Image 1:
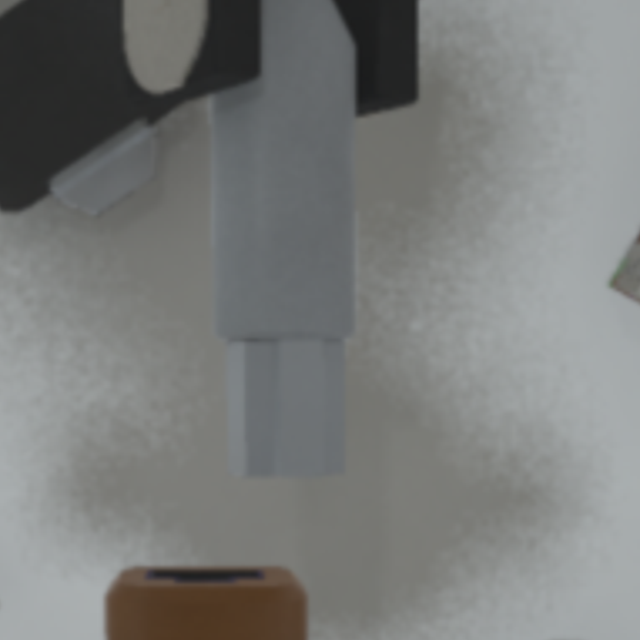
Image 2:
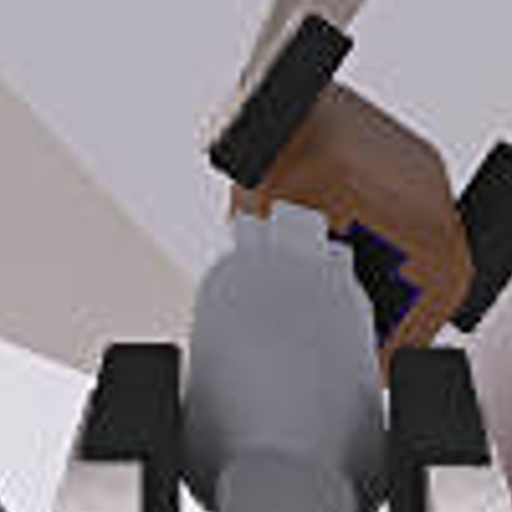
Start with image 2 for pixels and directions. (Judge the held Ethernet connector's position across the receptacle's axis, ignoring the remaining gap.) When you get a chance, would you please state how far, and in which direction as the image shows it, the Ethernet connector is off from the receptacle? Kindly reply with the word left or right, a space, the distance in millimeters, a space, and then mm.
left 6.1 mm
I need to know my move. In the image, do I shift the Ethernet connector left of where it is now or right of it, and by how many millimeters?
Right of it, 6.1 mm
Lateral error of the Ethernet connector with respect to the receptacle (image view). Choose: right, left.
Left
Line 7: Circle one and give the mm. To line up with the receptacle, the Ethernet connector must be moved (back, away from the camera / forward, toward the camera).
Back, away from the camera, 7.1 mm
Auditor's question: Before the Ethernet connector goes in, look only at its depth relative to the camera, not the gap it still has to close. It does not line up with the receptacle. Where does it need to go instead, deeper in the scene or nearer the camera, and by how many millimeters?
Deeper in the scene, 7.1 mm
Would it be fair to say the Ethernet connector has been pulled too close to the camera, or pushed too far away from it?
pulled
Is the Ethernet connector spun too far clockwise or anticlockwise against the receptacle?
anticlockwise
